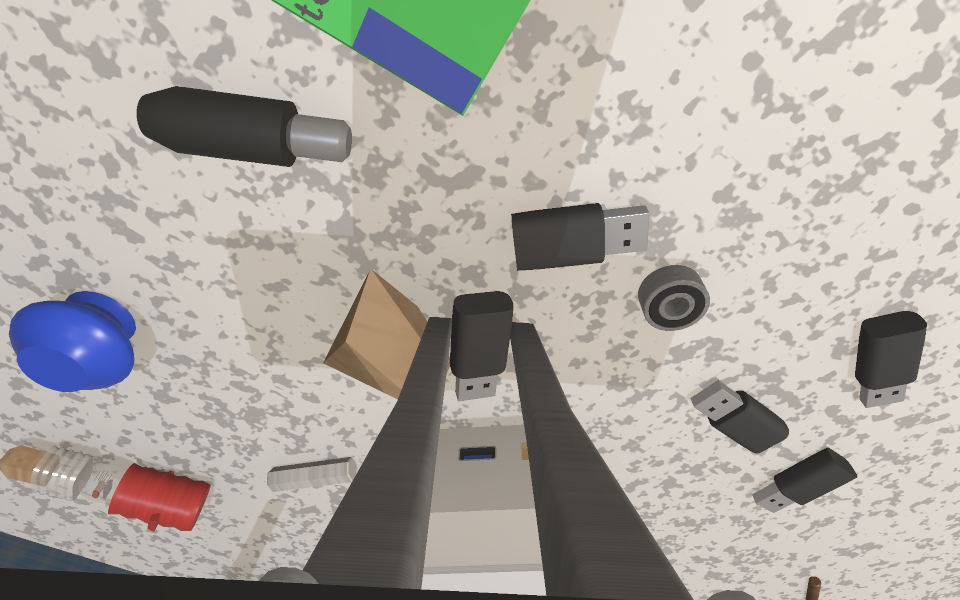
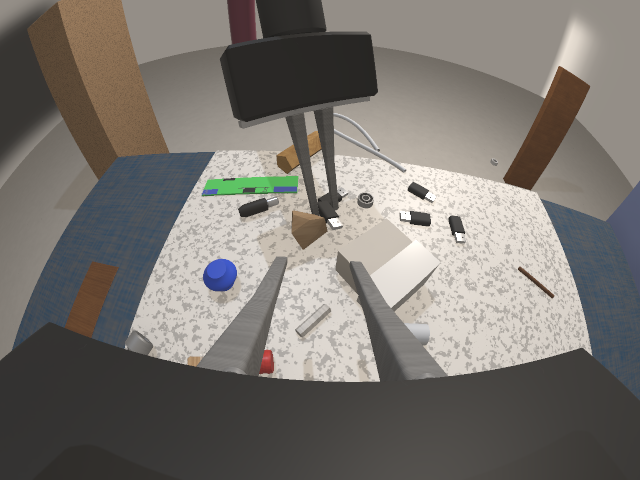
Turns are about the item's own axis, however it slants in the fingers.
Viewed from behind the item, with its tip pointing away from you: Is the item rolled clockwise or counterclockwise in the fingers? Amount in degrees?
Counterclockwise, 15.5°

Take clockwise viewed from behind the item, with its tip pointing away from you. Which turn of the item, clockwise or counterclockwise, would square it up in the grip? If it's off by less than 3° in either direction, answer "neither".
Clockwise
